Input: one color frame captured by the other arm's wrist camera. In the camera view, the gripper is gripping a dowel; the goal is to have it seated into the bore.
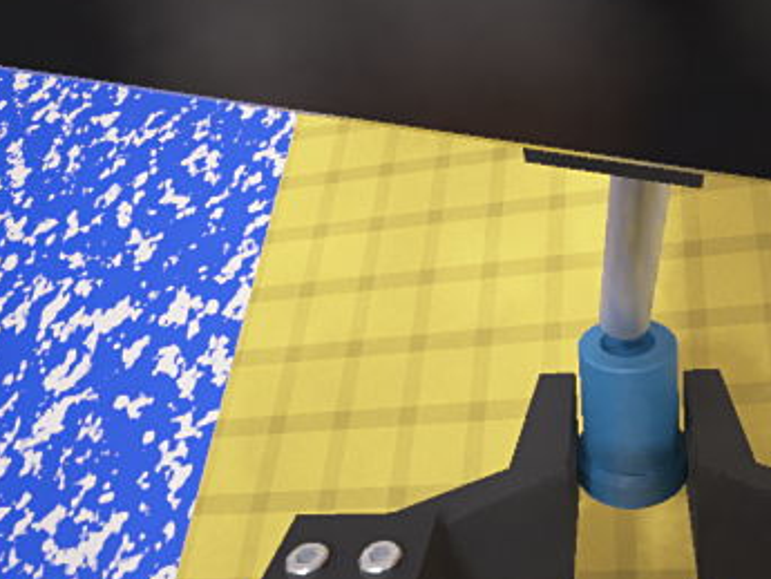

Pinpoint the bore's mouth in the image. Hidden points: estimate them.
(627, 341)
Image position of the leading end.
(624, 317)
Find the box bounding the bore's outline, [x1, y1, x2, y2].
[599, 326, 655, 357]
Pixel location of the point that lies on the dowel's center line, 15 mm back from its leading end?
(631, 253)
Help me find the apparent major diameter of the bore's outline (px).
56
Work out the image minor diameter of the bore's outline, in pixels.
31
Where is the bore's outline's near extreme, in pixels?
(628, 357)
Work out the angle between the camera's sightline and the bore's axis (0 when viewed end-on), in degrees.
58
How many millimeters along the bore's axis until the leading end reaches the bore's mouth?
3.1 mm
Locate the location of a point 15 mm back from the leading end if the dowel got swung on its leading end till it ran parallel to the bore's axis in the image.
(620, 227)
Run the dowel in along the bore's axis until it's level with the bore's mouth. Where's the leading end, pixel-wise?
(625, 335)
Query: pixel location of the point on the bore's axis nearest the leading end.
(626, 323)
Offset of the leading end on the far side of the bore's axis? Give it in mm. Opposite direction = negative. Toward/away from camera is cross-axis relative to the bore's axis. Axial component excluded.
1.8
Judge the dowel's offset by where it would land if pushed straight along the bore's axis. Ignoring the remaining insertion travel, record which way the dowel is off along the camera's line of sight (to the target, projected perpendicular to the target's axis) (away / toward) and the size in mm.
Away, 1.8 mm
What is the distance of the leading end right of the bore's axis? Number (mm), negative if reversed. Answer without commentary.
-0.4
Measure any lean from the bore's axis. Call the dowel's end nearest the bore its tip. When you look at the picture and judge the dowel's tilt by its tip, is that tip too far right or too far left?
The tip is too far left.
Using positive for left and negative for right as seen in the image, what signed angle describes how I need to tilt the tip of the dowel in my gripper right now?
-5°
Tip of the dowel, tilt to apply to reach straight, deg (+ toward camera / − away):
24°
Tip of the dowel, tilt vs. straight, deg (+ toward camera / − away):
-24°
